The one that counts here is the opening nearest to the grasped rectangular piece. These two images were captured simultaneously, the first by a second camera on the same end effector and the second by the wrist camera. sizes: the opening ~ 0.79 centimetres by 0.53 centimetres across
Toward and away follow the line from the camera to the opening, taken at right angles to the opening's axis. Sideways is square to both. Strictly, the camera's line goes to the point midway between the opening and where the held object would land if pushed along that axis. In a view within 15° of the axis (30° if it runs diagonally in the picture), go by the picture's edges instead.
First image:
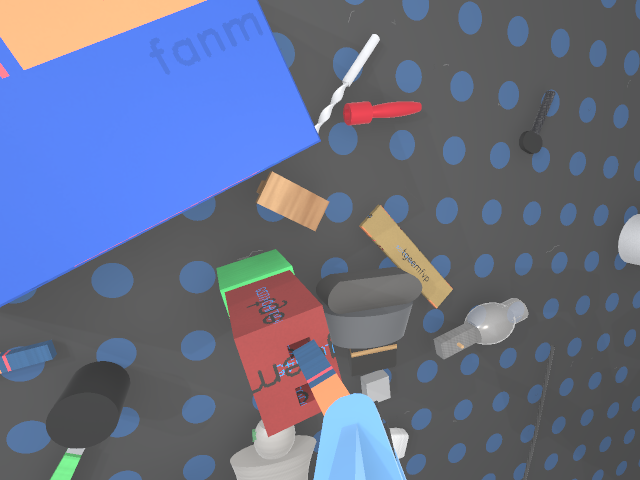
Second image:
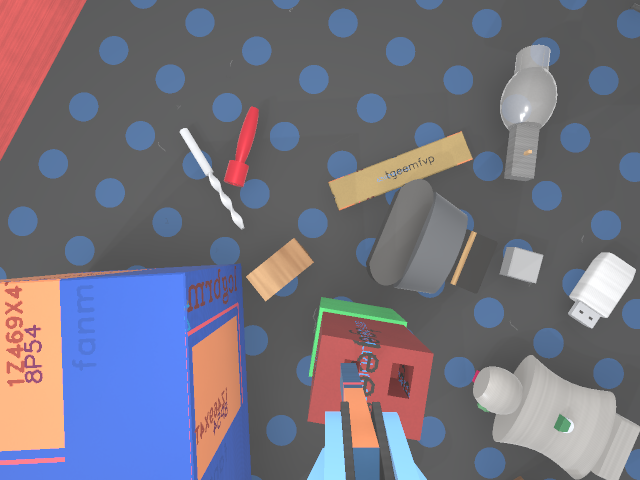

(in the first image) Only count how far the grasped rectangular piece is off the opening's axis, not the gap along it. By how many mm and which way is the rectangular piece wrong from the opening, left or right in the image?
1 mm right

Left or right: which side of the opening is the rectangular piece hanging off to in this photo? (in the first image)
right

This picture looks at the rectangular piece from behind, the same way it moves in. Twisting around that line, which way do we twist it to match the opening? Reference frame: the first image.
Clockwise.

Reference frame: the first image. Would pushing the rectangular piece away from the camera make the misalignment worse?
No

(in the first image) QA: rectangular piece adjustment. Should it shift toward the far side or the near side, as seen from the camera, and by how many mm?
Far side, 1 mm

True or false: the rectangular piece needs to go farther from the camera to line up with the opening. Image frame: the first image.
True
